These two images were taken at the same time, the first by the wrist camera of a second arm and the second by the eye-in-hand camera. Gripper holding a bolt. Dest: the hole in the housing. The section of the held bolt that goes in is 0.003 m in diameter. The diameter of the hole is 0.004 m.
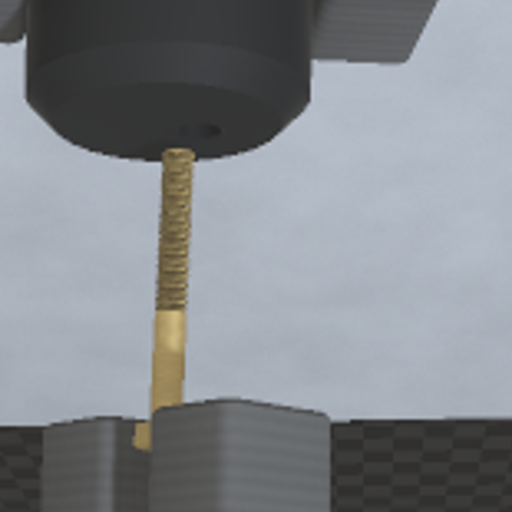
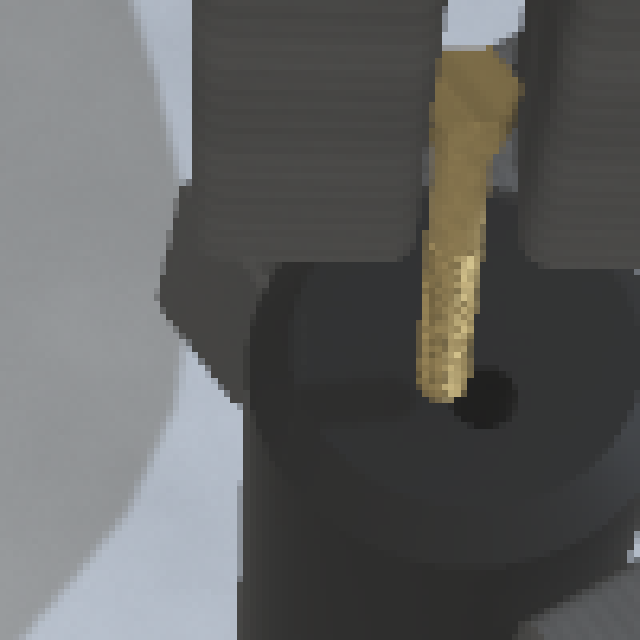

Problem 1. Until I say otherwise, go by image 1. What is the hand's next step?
Move the bolt 1.8 mm right and 1.7 mm closer to the camera. Then guide it straight in.
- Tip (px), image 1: (178, 153)
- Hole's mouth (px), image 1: (199, 131)
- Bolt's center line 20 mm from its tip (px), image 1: (168, 372)
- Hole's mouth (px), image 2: (483, 397)
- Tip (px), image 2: (442, 379)
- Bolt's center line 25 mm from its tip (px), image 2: (466, 111)
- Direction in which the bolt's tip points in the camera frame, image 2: [-0.03, 0.29, 0.96]
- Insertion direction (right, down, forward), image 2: [-0.07, 0.29, 0.95]
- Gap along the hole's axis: 1.5 mm
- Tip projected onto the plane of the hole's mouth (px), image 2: (439, 392)
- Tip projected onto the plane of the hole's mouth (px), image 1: (178, 137)
